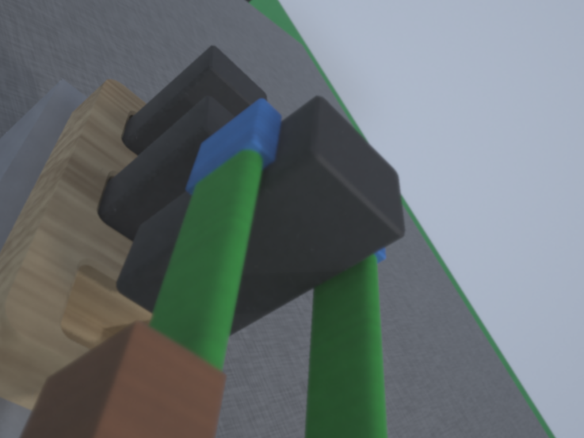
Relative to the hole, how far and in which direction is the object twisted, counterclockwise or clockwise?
It's twisted 3° clockwise.
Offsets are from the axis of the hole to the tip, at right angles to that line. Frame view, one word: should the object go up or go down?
up
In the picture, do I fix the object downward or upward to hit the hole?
Fix it upward in the picture.
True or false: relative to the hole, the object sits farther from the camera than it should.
False
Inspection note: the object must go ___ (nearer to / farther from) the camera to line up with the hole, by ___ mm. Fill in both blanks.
Farther from, 1 mm
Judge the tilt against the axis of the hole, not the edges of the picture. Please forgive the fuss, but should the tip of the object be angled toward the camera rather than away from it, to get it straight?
Yes
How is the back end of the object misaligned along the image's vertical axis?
Tilted down
